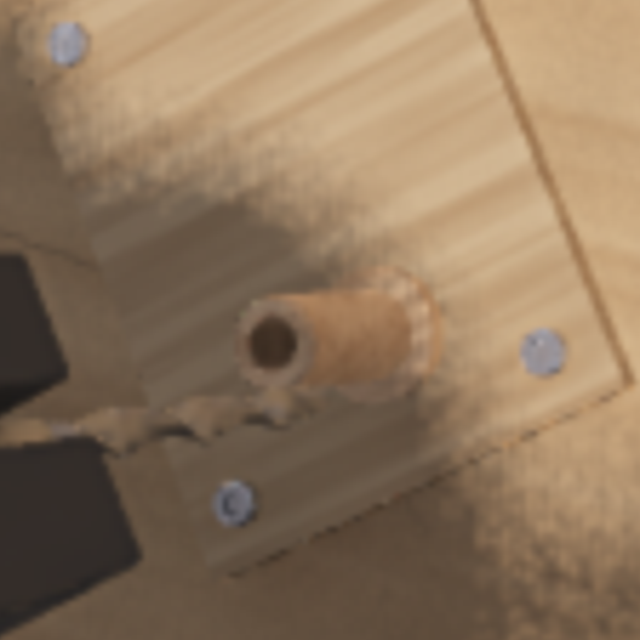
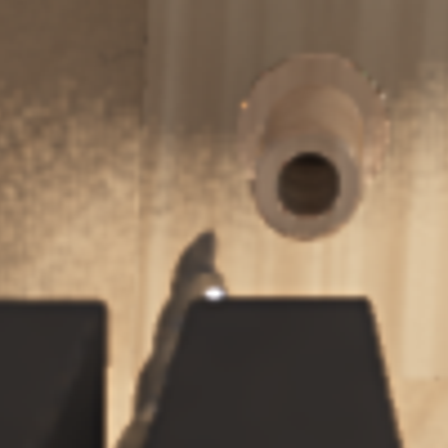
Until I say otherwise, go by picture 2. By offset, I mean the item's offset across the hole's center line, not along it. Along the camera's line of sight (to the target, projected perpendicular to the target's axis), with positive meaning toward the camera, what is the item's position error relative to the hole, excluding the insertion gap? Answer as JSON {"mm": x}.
{"mm": -5}
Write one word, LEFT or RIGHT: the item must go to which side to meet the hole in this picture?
RIGHT
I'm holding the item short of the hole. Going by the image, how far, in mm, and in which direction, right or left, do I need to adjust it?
6 mm, right
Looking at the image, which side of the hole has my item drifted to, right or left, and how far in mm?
Left, 6 mm
